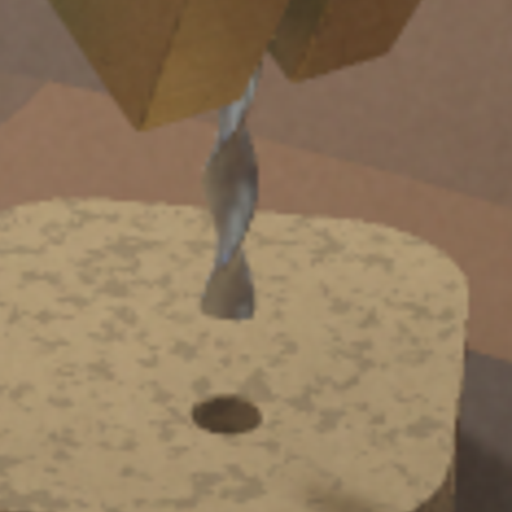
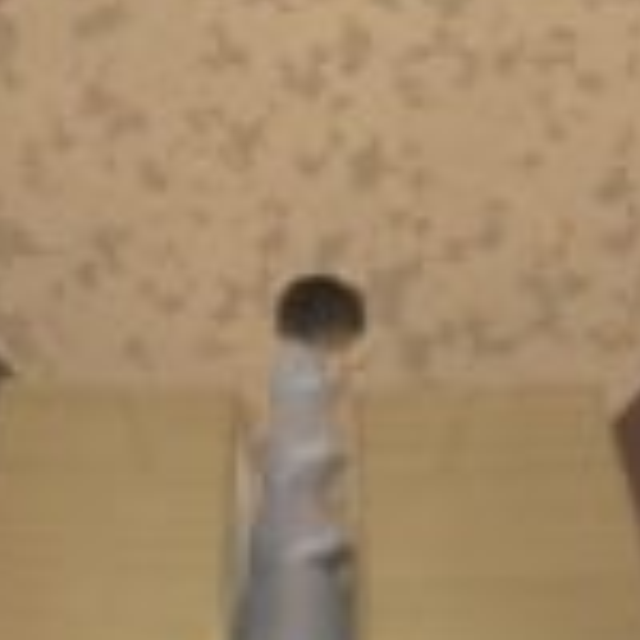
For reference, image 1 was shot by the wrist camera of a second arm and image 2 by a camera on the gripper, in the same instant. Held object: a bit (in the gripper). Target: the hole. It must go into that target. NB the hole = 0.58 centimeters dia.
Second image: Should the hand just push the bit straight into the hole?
Yes. It's lined up and straight, so slide it straight in.

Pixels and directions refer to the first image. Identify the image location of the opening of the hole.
[227, 414]

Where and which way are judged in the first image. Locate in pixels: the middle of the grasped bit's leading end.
[227, 313]

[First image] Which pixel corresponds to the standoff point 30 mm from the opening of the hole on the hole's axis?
[236, 88]

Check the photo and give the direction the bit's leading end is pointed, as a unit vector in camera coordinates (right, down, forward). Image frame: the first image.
[-0.03, 0.85, 0.53]

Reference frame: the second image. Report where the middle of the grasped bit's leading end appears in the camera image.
[310, 371]

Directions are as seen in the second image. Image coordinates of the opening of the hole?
[320, 319]

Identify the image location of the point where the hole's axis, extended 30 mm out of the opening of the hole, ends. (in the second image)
[314, 502]

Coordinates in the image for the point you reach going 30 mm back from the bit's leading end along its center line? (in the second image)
[298, 596]

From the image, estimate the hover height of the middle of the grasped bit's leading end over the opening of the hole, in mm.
9.9 mm

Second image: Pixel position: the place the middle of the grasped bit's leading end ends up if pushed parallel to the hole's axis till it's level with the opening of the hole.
[312, 321]

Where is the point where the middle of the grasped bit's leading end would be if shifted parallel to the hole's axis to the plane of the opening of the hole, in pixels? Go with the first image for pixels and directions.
[224, 416]

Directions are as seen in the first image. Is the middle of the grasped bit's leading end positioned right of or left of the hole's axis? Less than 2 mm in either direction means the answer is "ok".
ok

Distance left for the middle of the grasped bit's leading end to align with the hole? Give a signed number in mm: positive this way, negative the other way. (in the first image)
-0.3
